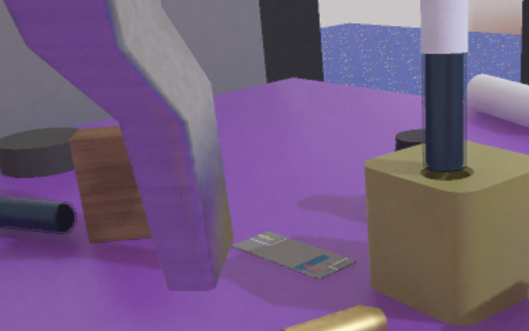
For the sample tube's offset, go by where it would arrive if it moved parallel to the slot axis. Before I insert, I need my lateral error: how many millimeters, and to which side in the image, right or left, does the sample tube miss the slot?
0.9 mm, left

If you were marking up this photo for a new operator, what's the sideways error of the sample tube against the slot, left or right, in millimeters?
Left, 0.9 mm

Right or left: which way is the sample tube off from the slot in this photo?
It's off to the left.

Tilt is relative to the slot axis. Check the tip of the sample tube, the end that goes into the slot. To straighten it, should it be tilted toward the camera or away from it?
Away from it

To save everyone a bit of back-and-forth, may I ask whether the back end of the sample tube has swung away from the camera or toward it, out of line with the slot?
Away
